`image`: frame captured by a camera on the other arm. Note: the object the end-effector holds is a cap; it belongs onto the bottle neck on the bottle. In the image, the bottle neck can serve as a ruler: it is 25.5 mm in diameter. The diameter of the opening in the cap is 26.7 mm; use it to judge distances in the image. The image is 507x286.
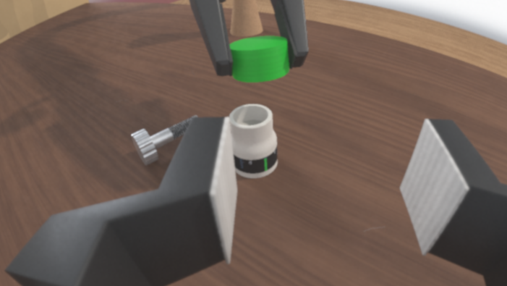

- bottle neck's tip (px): (250, 115)
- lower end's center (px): (260, 72)
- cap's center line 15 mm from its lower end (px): (257, 46)
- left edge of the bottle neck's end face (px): (229, 116)
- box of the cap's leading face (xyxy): [232, 63, 289, 82]
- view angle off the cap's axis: 72 degrees
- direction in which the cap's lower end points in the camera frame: [0.11, 0.83, 0.55]
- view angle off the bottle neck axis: 56 degrees
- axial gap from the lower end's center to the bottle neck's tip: 26.5 mm
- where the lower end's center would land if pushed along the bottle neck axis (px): (263, 112)
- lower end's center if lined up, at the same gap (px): (246, 74)
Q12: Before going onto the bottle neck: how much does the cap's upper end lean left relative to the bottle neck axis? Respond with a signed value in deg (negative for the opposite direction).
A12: 3
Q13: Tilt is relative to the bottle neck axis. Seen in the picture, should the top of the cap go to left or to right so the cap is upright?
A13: right
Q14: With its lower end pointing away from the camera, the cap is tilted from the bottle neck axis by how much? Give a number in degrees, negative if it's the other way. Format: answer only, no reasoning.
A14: -7
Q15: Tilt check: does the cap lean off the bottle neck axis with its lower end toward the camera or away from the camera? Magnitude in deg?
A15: toward, 7 degrees
